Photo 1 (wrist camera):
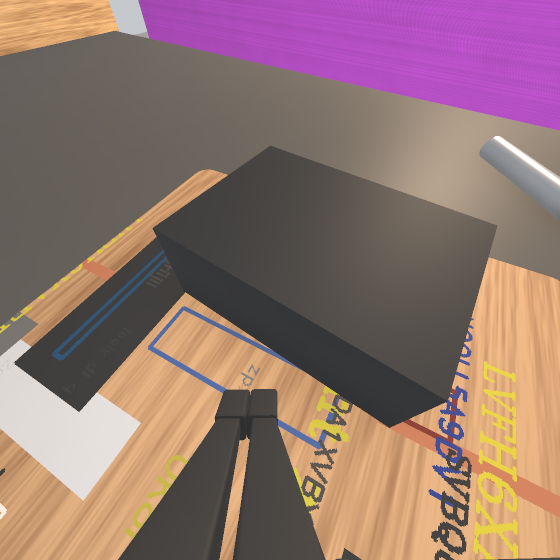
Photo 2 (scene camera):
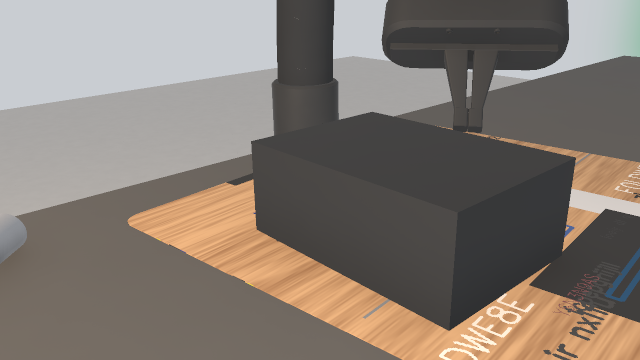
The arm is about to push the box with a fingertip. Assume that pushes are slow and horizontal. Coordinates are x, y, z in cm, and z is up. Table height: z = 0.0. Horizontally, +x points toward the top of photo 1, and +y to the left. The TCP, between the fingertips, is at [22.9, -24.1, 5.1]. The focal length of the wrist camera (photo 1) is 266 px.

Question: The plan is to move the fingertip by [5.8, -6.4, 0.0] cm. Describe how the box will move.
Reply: It slides, and turns counterclockwise by about 30° (seen from above).

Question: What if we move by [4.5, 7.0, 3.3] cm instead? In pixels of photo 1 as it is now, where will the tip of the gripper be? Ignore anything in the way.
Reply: [66, 251]
